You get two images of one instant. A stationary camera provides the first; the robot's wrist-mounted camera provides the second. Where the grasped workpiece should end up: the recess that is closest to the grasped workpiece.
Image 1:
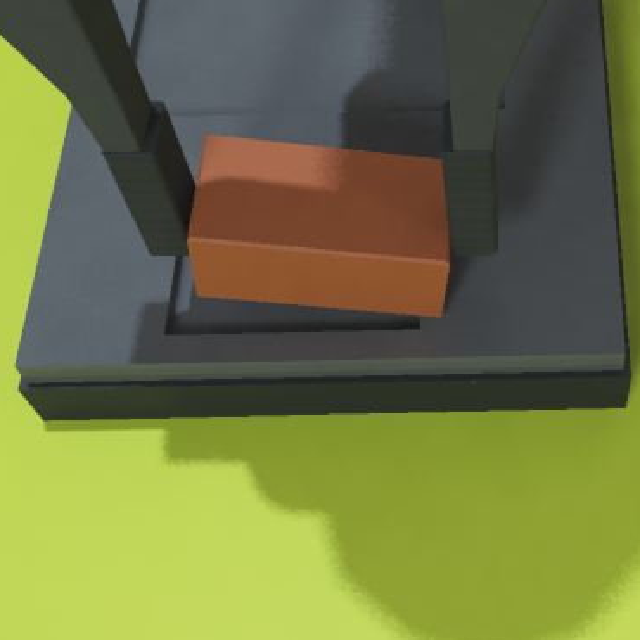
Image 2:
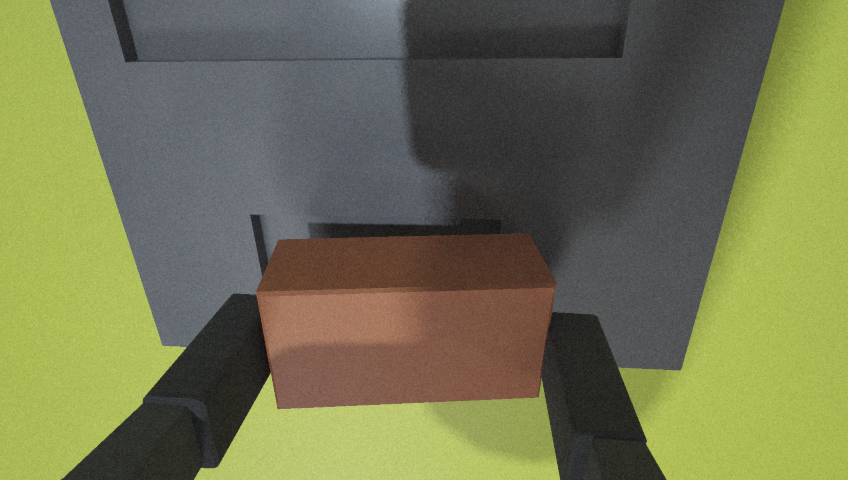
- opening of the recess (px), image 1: (297, 273)
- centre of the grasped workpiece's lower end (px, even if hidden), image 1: (326, 256)
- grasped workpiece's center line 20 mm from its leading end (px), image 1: (325, 197)
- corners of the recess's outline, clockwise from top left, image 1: (181, 220), (422, 215), (419, 329), (164, 335)
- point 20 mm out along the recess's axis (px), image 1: (279, 215)
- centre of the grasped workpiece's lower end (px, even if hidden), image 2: (406, 290)
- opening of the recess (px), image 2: (377, 278)
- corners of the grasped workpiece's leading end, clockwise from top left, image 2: (282, 240), (524, 234), (513, 332), (297, 340)
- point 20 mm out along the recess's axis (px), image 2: (359, 332)
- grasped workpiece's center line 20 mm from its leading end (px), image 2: (409, 350)
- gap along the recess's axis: 5.2 mm
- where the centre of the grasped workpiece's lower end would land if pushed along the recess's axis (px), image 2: (409, 277)
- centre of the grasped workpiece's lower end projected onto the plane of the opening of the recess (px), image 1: (330, 270)
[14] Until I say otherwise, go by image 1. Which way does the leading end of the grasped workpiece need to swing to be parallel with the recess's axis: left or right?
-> right
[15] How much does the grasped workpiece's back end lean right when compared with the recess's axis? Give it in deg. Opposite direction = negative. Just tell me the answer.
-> 8.4
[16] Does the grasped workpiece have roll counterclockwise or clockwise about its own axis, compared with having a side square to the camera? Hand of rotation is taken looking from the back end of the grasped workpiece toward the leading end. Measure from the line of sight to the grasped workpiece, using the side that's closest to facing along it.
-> clockwise
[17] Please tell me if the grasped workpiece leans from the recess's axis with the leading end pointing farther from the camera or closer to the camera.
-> farther
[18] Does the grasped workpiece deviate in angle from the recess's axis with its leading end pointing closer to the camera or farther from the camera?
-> farther
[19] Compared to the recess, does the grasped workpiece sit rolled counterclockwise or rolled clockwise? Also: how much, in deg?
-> clockwise, 1.4 degrees
